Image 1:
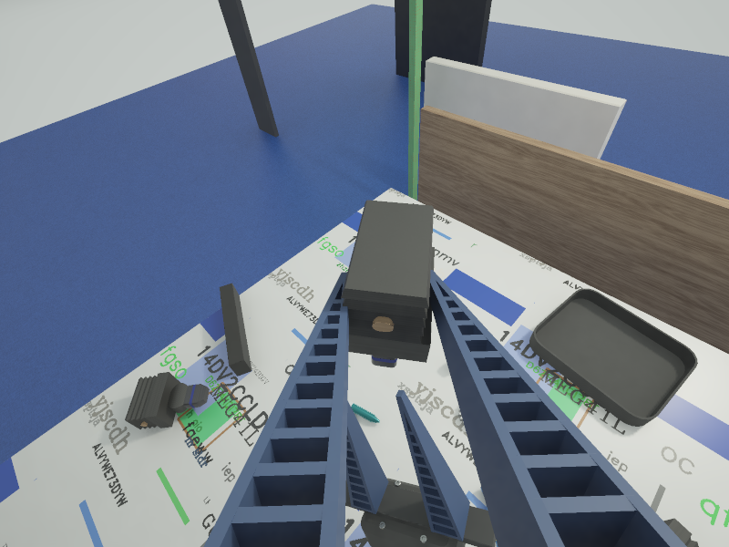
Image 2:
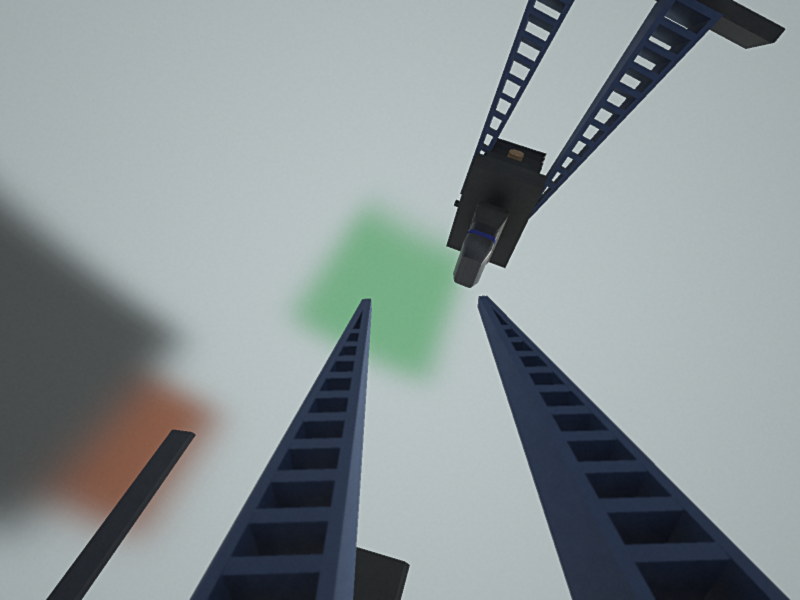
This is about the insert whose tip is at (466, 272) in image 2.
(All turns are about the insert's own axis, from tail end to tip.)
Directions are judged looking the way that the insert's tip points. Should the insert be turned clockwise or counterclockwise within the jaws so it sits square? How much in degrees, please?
11 deg counterclockwise

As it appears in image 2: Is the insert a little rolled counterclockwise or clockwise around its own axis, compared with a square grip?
counterclockwise

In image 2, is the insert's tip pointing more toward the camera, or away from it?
toward

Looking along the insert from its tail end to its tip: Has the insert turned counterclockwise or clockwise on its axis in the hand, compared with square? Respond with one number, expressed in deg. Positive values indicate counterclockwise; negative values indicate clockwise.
-11
